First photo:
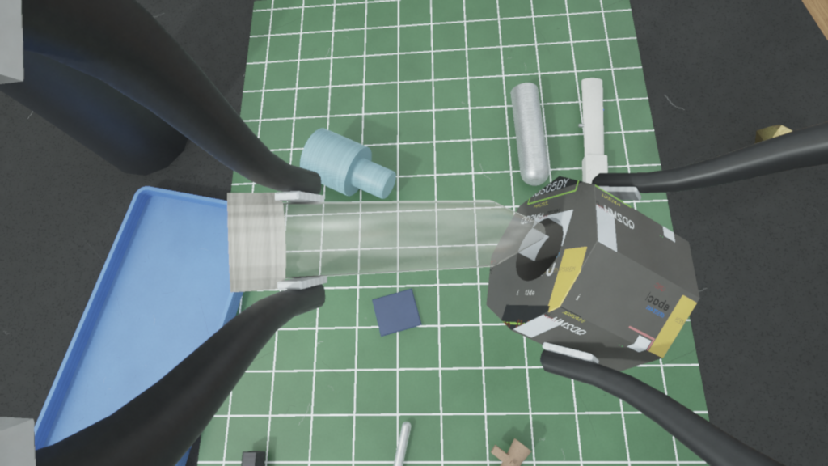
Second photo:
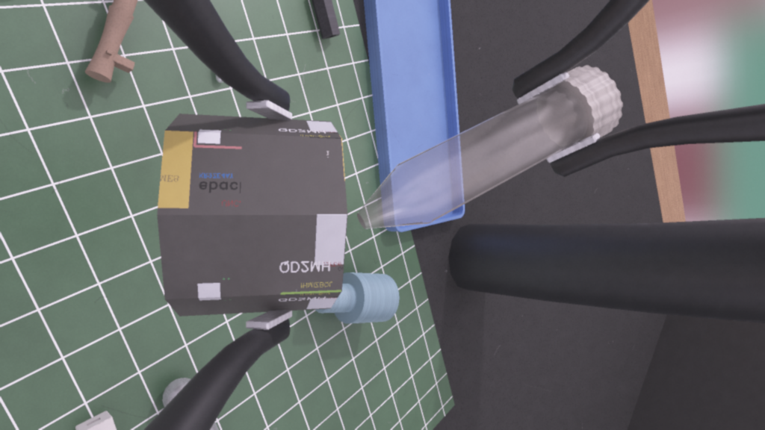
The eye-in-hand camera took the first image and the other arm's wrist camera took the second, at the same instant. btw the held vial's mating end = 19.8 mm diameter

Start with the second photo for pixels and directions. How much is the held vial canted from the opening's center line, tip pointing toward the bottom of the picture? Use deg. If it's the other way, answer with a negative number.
27
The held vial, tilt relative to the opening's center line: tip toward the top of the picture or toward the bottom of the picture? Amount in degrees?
down, 27°
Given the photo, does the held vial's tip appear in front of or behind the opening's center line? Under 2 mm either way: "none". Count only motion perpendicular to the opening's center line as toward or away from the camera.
in front
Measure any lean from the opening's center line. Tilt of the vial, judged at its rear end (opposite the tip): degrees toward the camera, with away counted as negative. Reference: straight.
-4°
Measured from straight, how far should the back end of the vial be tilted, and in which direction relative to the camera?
4°, toward the camera
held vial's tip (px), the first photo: (540, 231)
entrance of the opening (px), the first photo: (538, 248)
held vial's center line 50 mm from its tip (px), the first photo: (386, 237)
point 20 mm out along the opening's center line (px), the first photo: (490, 222)
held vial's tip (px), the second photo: (361, 221)
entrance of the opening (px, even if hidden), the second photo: (331, 215)
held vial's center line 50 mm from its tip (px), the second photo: (497, 149)
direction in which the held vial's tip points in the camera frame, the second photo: [-0.85, 0.45, -0.29]
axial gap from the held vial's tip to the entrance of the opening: 7 mm
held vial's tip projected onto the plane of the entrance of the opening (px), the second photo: (336, 221)
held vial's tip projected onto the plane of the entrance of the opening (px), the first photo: (558, 241)
